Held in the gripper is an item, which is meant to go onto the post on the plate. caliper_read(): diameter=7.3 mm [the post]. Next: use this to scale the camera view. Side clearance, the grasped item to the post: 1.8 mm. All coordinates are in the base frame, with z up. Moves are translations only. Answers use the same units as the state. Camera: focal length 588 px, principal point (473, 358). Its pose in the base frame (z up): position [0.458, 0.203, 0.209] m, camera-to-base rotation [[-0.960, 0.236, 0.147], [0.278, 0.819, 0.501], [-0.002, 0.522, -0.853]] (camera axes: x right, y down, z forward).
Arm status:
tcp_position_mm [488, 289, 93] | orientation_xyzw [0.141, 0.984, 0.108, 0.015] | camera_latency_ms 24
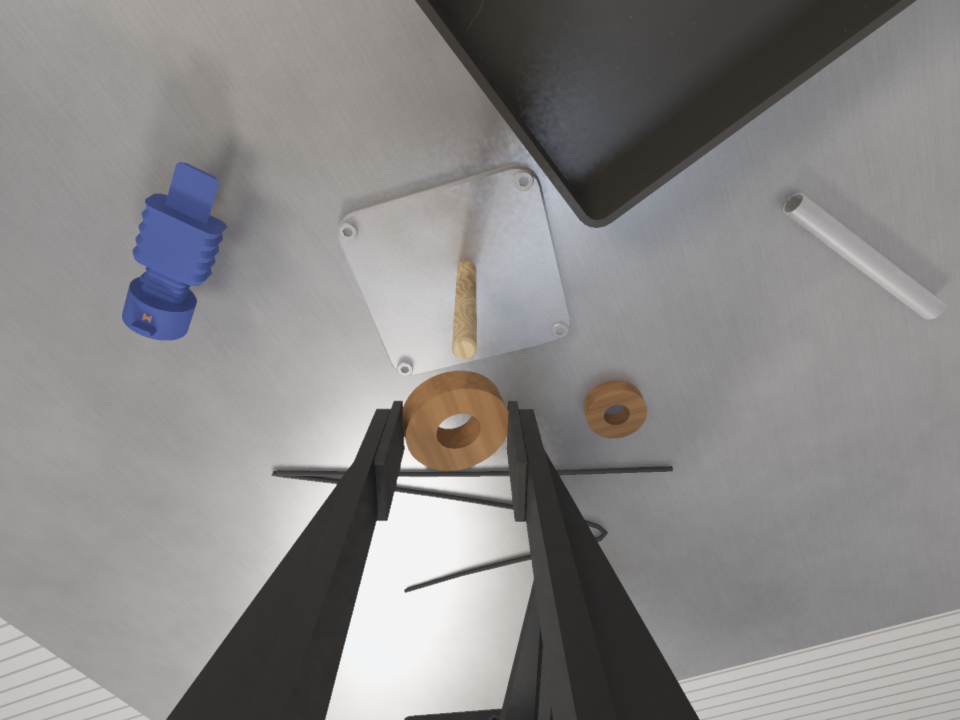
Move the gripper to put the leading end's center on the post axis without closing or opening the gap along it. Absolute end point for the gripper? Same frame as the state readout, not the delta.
[485, 288, 93]

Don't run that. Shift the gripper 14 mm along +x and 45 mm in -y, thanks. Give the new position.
[502, 244, 93]
